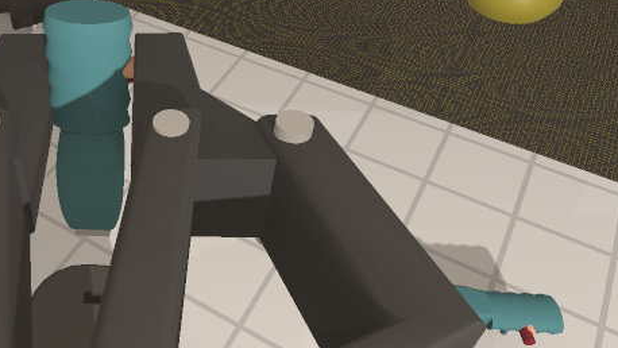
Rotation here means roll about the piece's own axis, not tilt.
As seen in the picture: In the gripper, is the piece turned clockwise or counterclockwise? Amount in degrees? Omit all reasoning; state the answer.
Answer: 0 degrees
